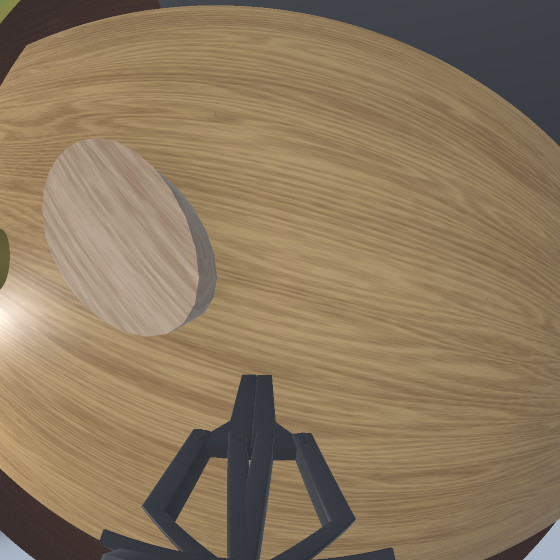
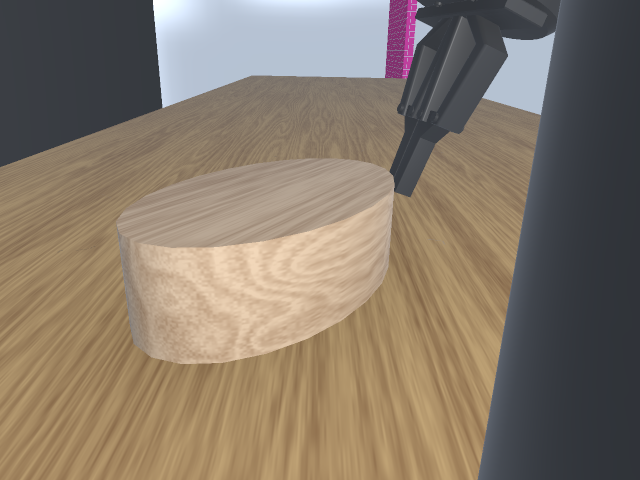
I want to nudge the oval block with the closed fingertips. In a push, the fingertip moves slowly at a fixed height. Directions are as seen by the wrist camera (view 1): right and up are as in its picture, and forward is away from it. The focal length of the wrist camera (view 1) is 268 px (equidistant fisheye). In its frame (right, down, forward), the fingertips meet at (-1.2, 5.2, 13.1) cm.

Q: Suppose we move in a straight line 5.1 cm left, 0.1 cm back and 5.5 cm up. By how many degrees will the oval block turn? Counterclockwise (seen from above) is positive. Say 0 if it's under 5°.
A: 0
